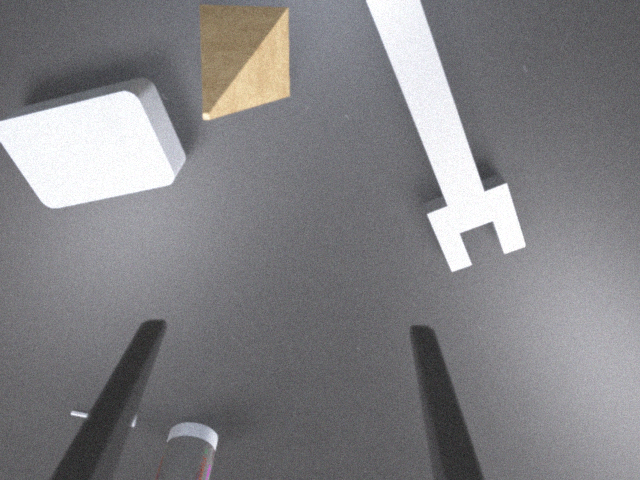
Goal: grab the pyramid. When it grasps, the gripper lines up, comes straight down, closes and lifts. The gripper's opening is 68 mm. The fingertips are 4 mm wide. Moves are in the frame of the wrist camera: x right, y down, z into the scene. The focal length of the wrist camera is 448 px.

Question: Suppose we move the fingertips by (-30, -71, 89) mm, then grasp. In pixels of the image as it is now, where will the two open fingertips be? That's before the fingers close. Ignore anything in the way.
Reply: (167, 141) and (309, 143)

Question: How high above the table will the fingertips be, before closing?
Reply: 71 mm

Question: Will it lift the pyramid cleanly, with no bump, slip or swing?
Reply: No
